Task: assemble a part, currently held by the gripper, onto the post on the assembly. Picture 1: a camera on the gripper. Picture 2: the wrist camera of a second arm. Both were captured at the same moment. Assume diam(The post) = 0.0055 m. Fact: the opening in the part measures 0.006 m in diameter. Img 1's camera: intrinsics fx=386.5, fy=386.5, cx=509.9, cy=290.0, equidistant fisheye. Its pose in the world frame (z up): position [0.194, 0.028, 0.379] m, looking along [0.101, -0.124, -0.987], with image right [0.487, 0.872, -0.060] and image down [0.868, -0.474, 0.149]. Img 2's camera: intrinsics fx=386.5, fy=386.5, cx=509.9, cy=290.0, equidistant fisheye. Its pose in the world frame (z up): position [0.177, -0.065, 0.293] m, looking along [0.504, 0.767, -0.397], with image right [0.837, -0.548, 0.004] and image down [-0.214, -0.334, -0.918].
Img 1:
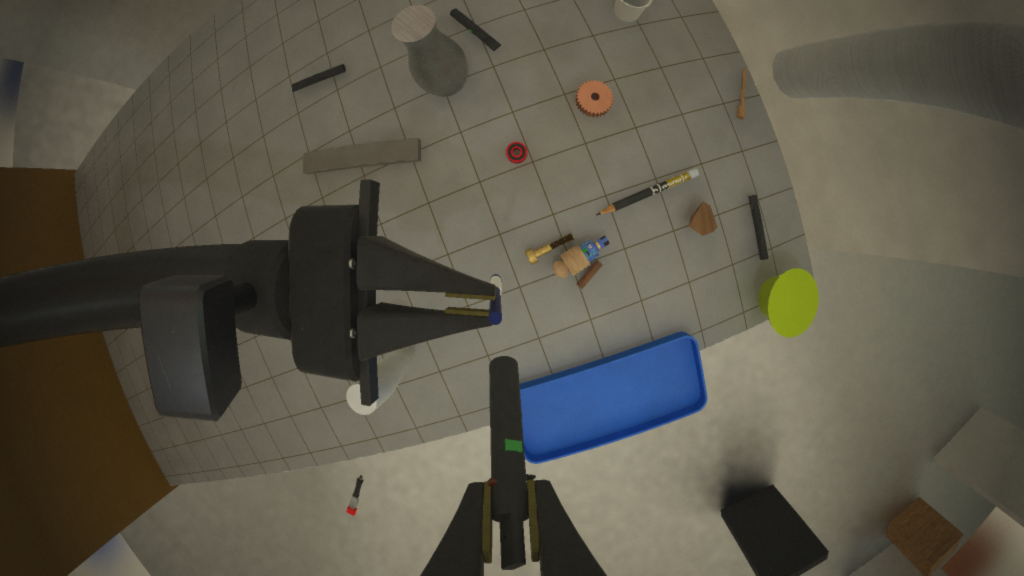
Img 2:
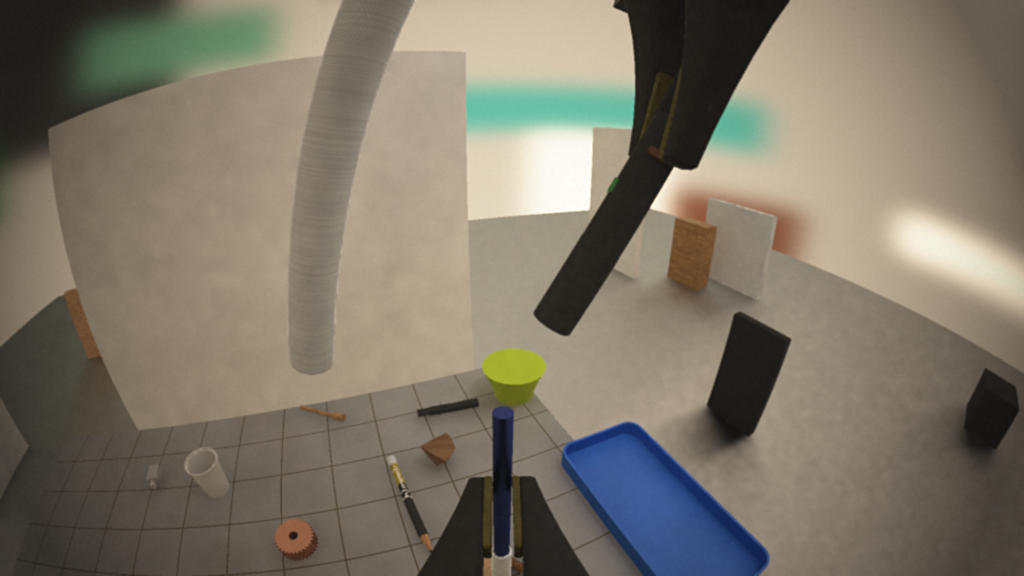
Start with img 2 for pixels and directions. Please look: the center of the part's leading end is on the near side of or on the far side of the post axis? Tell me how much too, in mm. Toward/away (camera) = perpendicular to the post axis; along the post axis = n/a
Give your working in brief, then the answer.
Img 2: leading end at (551, 324), post at (503, 412)
Img 1: leading end at (503, 364), post at (495, 318)
Let g be the gap along the axis, d the offset away from img 2's camera, and s the offset to the right in img 2
s ≈ 10.8 mm
In img 2 it looks 20.7 mm out along the axis: 0.81 g + 0.59 d - 0.04 s = 20.7
In img 1 it looks 3.1 mm across the axis (right is positive): 0.99 d - 0.11 s = 3.1
Solving: g = 22.9 mm, d = 4.3 mm
So: 4.3 mm to the far side
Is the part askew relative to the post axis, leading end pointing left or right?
left
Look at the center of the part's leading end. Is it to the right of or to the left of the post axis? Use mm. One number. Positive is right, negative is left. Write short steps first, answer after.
Leading end at (551, 324), post at (503, 412)
Gap along the axis ≈ 23.0 mm
Pushed straight on, it lands at (545, 404)
Its miss has a component of 42.0 px right
Scale that way ≈ 3.89 px/mm
Offset = 42.0 / 3.89 = 10.8 mm
So: 10.8
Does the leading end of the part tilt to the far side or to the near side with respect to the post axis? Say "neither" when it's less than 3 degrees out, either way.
near side
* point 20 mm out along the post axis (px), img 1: (495, 332)
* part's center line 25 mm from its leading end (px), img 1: (506, 425)
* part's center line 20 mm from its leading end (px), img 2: (597, 252)
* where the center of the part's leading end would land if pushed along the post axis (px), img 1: (502, 344)
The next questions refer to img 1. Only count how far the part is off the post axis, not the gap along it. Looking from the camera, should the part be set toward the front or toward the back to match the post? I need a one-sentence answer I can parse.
It should be set toward the front.
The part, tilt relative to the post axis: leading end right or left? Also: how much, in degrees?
0 degrees
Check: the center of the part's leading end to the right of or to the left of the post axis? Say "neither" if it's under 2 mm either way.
right
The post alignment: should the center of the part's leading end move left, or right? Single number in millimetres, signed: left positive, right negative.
2.7
